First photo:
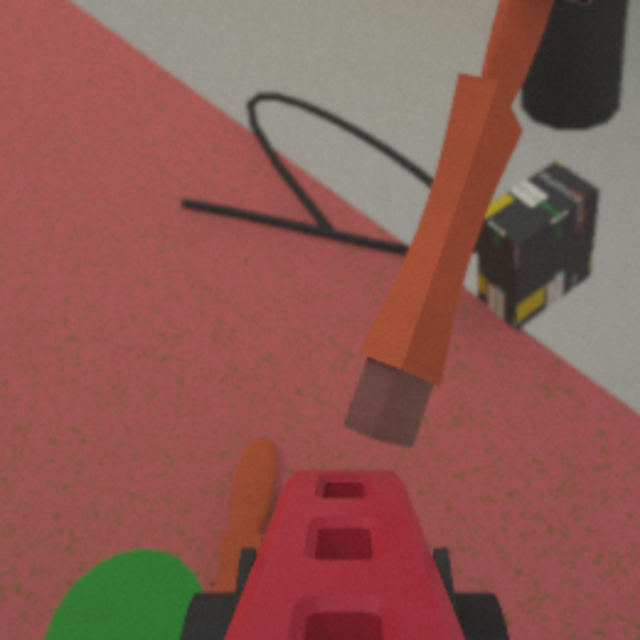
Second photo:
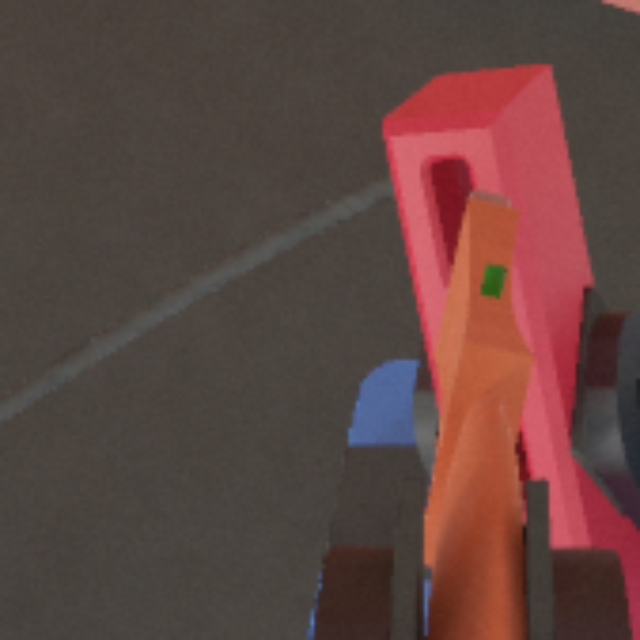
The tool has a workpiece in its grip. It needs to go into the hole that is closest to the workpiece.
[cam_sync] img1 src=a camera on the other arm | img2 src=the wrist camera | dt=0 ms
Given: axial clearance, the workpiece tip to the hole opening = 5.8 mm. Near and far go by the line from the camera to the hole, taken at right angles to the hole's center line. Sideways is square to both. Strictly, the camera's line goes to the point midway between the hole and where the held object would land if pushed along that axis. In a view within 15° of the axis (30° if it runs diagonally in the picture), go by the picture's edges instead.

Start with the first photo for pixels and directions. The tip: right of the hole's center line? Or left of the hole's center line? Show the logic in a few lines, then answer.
Tip at (379, 437), hole at (344, 485)
Gap along the axis ≈ 5.8 mm
Pushed straight in, it lands at (379, 487)
Its miss has a component of 35.7 px right
Scale that way ≈ 7.93 px/mm
Offset = 35.7 / 7.93 = 4.5 mm
Final answer: Right
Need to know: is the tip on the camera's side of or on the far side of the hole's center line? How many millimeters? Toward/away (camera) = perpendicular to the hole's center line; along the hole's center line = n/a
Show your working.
The first photo: tip at (379, 437), hole at (344, 485)
The second photo: tip at (477, 256), hole at (457, 225)
Let g be the gap along the axis, d the offset away from the first photo's camera, and s the offset to the right in the first photo
s ≈ 4.5 mm
In the first photo it looks 5.5 mm out along the axis: 0.99 g + 0.16 d = 5.5
In the second photo it looks 4.0 mm across the axis (right is positive): -0.76 d + 0.65 s = 4.0
Solving: g = 5.8 mm, d = -1.4 mm
Final answer: Camera's side, 1.4 mm
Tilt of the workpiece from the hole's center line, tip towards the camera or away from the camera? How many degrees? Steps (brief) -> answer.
If it were straight, the workpiece would be seen about 83° from end-on
It's seen about 87° from end-on
Its tail end leans 87 - 83 = 4° away from the camera, so its tip points towards the camera
Final answer: Towards, 4°
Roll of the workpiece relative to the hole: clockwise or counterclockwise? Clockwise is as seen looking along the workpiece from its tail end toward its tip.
Clockwise
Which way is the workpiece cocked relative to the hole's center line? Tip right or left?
Left
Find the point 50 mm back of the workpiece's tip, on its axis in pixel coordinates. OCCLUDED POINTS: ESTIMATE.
(497, 89)
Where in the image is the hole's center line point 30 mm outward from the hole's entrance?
(344, 246)
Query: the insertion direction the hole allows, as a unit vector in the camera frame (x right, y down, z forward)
[0.00, 0.96, -0.27]
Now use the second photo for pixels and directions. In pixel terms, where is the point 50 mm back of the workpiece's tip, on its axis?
(474, 474)
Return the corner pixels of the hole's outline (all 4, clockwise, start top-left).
(424, 163), (464, 160), (489, 287), (449, 289)
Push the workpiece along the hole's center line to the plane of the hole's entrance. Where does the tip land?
(493, 235)
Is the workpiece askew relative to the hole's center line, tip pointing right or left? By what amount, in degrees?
Left, 11°
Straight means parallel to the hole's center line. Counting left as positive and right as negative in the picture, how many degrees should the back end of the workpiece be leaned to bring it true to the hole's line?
11°
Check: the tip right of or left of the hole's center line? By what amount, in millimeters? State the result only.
Right, 4.1 mm
